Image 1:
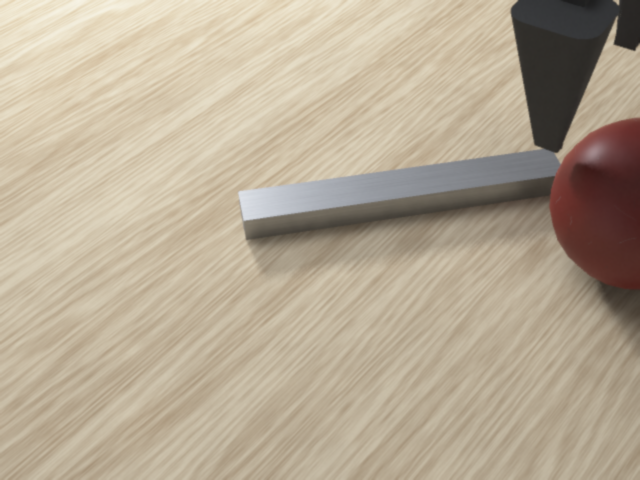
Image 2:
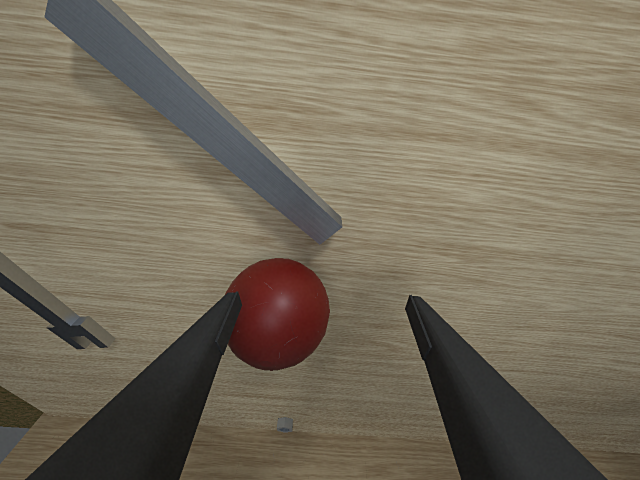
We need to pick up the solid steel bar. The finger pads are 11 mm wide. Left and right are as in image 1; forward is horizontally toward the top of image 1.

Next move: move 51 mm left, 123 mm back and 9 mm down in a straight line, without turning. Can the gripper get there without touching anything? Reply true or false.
false
